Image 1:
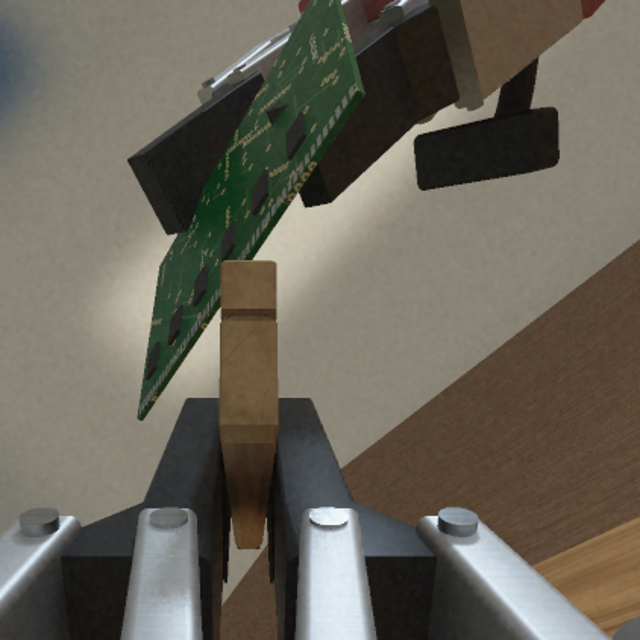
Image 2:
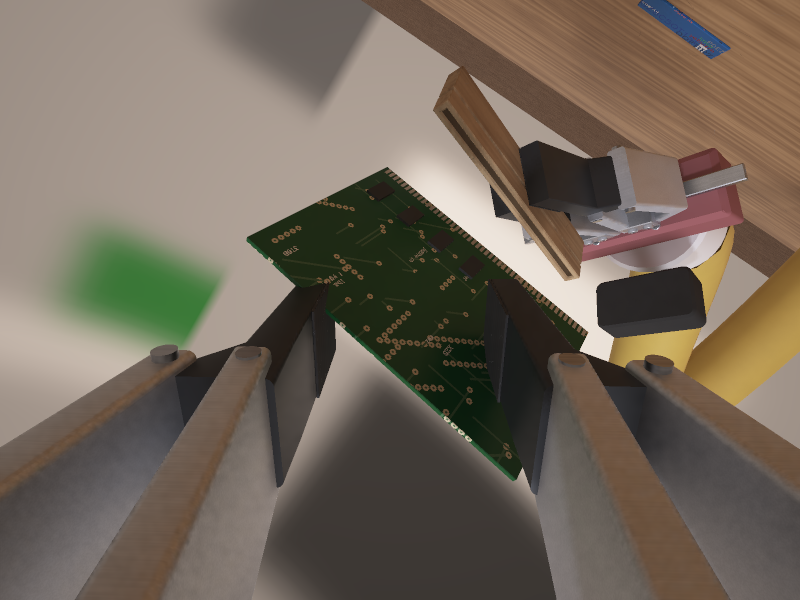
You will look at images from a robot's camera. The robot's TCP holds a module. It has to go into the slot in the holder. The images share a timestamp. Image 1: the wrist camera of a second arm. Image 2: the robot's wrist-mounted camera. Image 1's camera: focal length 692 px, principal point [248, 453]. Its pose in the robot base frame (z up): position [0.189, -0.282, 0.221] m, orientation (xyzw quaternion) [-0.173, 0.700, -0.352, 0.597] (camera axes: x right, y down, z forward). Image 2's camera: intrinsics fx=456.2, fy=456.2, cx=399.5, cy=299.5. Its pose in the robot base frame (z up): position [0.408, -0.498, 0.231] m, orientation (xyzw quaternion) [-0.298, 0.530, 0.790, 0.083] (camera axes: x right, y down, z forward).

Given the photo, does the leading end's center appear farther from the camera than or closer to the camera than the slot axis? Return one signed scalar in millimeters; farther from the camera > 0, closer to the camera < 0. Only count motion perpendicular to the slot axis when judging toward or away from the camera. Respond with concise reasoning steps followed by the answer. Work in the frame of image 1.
Image 1: leading end at [227, 290], slot at [248, 395]
Image 2: leading end at [483, 247], slot at [515, 205]
Let g be the gap along the axis, d the offset away from image 1's camera, and s the offset to the right in image 1
s ≈ -4.5 mm
In image 1 it looks 22.8 mm out along the axis: 0.94 g - 0.35 d - 0.01 s = 22.8
In image 2 it looks -7.8 mm across the axis (right is positive): -0.66 d + 0.75 s = -7.8
Solving: g = 26.7 mm, d = 6.7 mm
Final answer: 6.7

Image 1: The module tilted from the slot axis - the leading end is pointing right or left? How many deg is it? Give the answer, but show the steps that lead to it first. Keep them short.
Leading end at [227, 290]
50 mm back along its center line: [231, 176]
If it were straight, that would be at [229, 100]
The difference has a component of 1.8 px right
At about 4.0 px/mm, that's 1.8 / 4.0 = 0.4 mm
Its tail end leans asin(0.4 / 50) = 0° that way
Final answer: 0°

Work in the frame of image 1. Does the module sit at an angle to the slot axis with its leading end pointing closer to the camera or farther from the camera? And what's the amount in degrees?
25° closer

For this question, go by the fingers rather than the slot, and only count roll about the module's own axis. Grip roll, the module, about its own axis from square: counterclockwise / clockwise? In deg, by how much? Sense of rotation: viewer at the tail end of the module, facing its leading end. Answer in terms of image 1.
27° clockwise

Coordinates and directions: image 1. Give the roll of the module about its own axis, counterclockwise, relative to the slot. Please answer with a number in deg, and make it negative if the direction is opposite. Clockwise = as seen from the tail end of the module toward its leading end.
30
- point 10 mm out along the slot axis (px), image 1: [248, 349]
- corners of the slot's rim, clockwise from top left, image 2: [444, 116], [449, 113], [570, 274], [565, 275]
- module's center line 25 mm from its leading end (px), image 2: [451, 278]
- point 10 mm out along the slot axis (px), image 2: [511, 223]
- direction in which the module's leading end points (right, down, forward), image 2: [0.54, -0.48, 0.69]
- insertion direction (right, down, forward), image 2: [0.30, -0.80, 0.52]
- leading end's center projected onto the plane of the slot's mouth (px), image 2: [496, 197]
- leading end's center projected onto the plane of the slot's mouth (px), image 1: [226, 406]

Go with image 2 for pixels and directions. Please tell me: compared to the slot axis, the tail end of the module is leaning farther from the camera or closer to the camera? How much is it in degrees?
19° closer
